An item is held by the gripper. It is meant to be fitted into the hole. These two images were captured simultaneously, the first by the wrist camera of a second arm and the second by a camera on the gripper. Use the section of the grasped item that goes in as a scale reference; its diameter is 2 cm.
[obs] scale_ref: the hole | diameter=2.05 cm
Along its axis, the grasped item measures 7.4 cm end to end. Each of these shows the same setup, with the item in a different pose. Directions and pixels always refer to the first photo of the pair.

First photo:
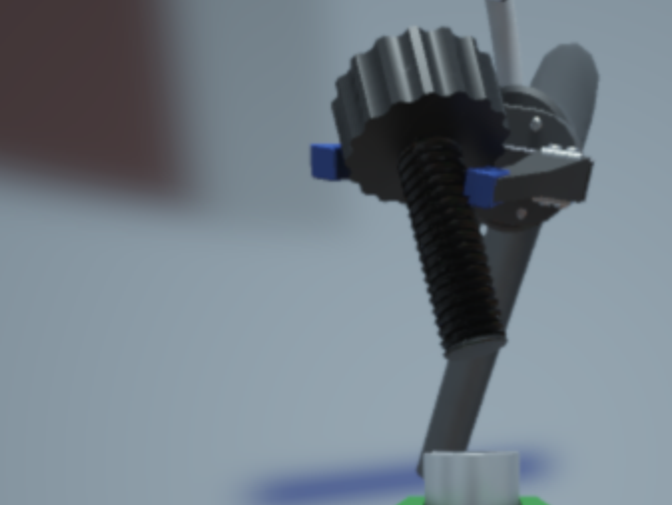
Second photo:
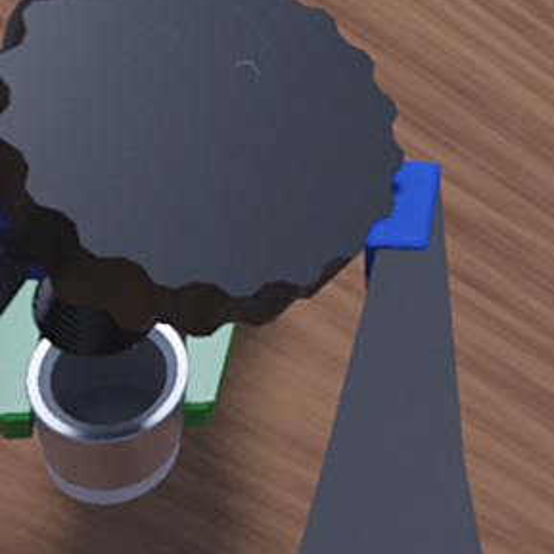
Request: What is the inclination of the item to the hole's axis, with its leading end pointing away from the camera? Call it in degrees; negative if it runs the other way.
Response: -2.2

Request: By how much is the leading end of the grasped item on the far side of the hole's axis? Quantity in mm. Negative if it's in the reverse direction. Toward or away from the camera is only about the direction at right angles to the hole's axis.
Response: -2.4

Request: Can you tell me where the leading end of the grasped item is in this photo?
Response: (476,351)

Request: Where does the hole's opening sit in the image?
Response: (471,452)

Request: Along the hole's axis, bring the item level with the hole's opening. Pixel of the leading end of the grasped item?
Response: (477,452)

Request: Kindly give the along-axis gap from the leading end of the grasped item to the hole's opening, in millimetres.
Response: 29.1 mm

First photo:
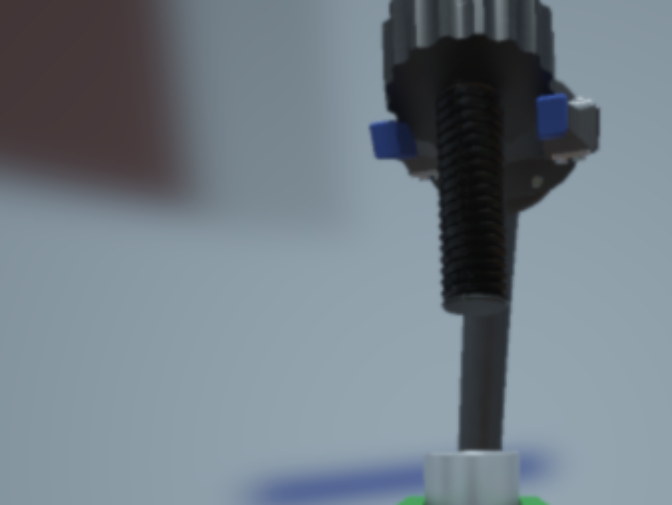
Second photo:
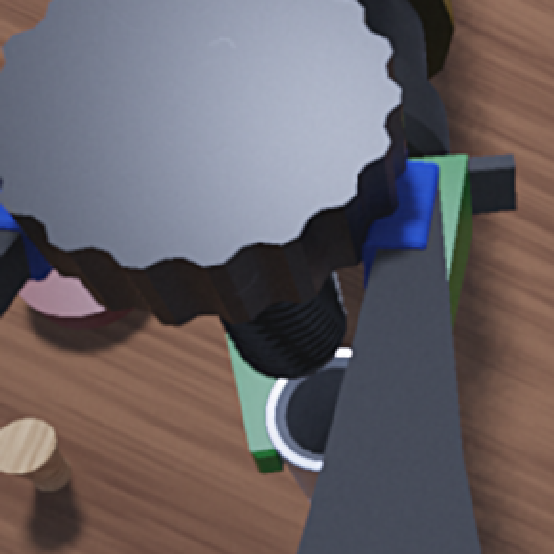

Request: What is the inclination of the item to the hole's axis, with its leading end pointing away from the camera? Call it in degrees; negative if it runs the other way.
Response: 0.8

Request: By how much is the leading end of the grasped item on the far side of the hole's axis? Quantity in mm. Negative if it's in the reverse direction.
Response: -1.0

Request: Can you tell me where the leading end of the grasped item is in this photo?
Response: (474,308)

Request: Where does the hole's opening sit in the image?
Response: (471,452)

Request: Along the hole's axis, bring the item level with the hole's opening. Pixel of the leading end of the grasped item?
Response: (477,452)

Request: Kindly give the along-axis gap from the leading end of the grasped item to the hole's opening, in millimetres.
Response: 41.6 mm

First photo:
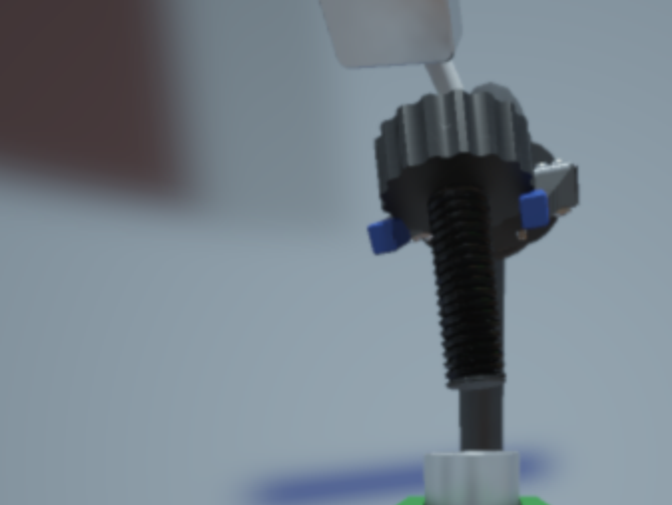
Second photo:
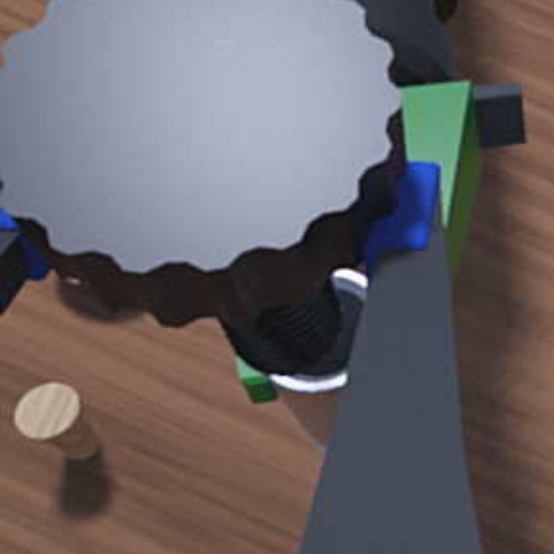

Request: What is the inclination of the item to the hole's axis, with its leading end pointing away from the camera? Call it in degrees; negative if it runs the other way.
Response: -1.0

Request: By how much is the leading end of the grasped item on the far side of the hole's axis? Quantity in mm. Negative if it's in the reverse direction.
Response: 9.0

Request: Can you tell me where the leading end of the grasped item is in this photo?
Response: (476,385)

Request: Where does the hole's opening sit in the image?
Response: (471,452)

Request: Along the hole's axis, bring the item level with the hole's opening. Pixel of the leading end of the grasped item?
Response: (477,451)

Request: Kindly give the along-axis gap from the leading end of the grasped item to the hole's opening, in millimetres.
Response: 20.5 mm

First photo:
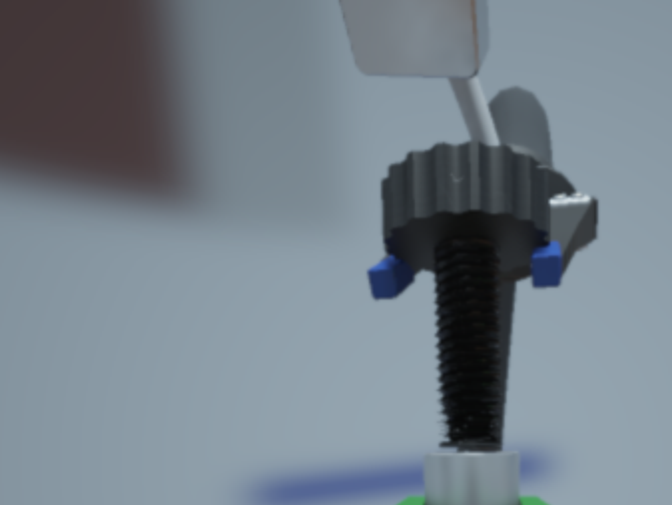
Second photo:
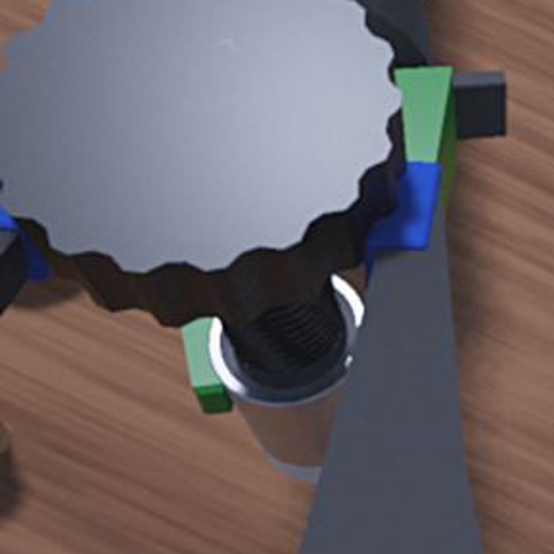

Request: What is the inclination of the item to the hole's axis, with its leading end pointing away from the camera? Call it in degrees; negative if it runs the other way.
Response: 0.1

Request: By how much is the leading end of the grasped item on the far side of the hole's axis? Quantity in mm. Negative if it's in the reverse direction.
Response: -0.2

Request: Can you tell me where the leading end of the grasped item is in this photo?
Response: (470,447)

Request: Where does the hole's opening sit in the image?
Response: (471,452)

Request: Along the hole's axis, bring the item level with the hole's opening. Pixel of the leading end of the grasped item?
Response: (471,452)

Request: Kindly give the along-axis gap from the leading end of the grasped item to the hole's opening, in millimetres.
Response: 1.5 mm

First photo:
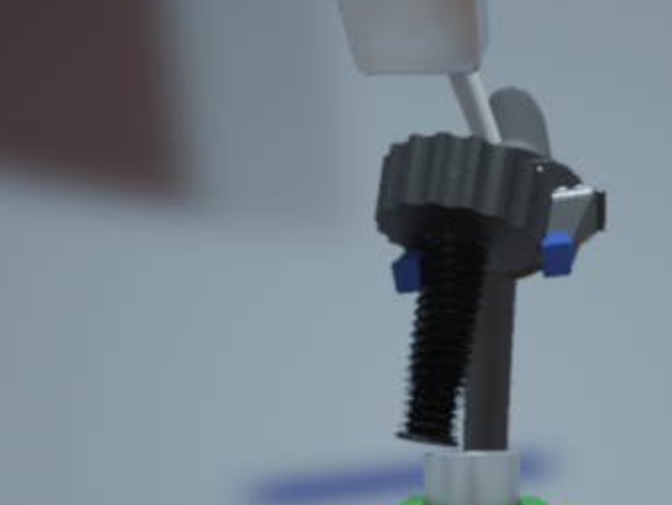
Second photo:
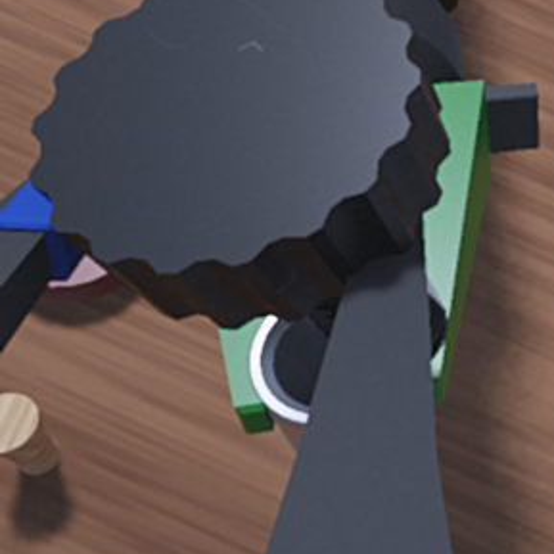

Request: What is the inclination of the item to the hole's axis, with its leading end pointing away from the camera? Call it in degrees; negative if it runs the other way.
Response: 2.8

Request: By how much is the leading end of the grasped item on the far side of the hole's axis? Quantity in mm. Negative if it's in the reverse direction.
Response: -0.2

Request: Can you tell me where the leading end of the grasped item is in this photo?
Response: (427,442)

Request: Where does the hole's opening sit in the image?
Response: (471,452)

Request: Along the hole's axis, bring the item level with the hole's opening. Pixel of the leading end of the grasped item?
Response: (427,453)

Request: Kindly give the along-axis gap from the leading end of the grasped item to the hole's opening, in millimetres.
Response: 3.1 mm

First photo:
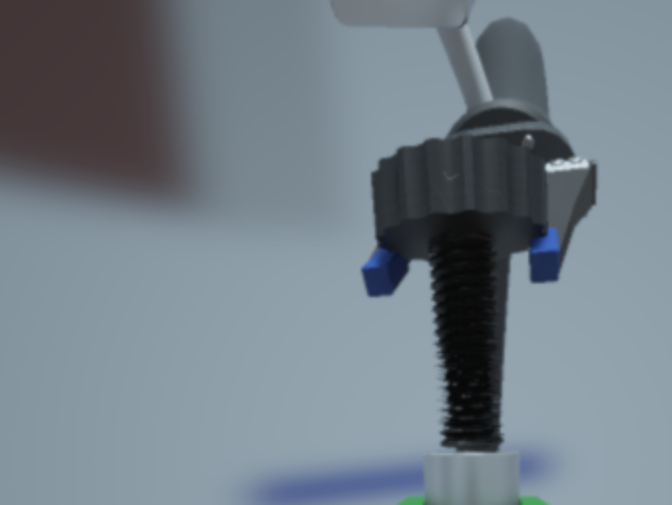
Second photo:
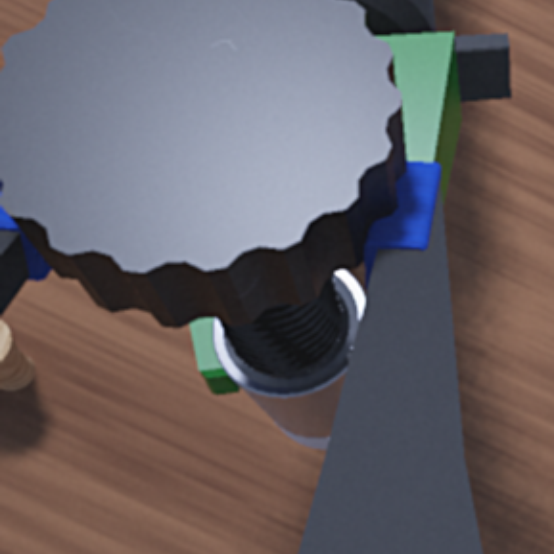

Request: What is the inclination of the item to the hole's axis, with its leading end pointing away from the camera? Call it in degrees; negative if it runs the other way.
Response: 6.1

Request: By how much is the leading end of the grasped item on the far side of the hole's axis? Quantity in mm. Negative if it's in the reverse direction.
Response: 1.8

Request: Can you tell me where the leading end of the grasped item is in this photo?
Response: (472,444)

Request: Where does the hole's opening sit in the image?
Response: (471,452)

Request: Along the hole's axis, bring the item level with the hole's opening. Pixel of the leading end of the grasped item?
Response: (472,452)

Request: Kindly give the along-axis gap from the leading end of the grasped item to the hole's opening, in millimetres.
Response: 2.3 mm
